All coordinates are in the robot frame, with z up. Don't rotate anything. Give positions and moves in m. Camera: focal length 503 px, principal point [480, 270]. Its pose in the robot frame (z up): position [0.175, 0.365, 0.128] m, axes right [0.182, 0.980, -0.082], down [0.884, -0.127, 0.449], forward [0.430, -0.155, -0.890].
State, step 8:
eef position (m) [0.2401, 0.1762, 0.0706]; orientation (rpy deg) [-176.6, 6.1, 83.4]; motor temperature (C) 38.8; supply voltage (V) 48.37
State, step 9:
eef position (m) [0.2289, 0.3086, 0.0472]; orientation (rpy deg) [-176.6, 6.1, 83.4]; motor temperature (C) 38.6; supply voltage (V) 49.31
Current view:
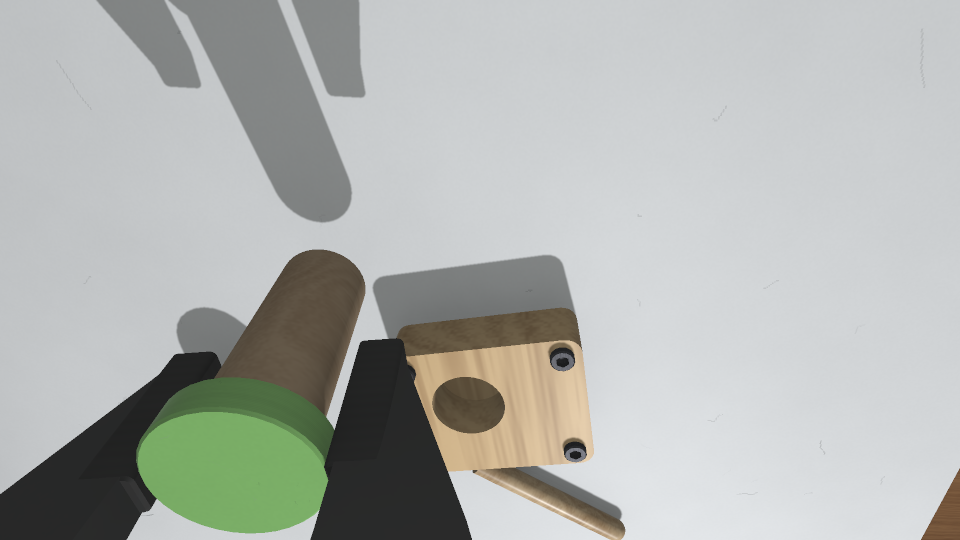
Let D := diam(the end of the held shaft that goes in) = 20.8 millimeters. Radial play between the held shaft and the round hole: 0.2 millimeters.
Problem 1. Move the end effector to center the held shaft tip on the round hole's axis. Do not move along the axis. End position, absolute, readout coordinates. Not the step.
[0.2744, 0.3368, 0.0472]
